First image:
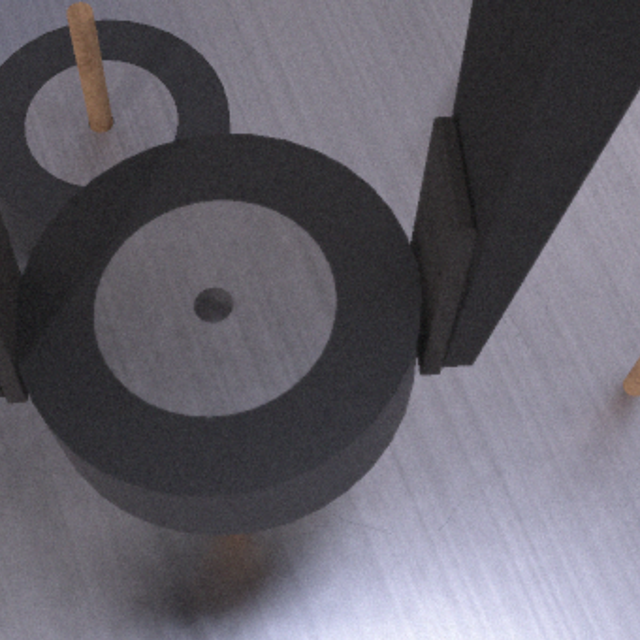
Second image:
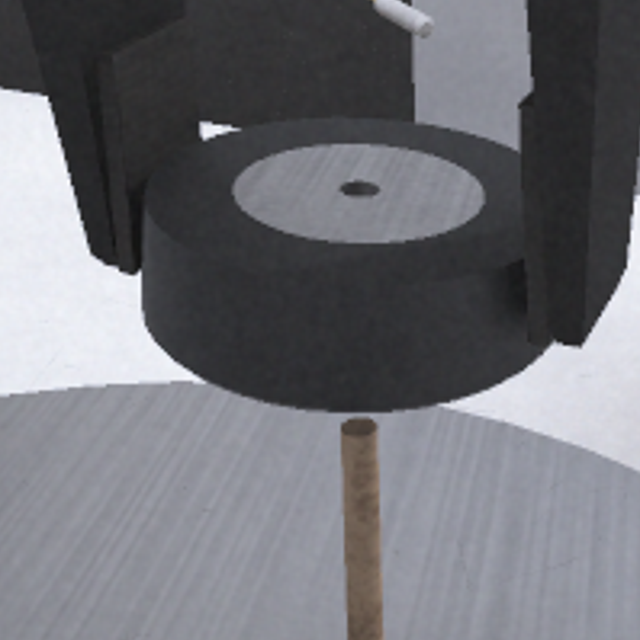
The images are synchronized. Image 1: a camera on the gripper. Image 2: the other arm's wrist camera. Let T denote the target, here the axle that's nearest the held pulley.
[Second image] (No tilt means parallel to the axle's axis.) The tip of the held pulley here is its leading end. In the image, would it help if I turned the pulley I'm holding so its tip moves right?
Yes

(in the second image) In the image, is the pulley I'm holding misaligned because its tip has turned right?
No

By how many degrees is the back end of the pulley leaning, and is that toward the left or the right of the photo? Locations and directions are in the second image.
4°, toward the right.

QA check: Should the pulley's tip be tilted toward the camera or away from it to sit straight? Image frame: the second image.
The tip should be tilted 2° toward the camera.
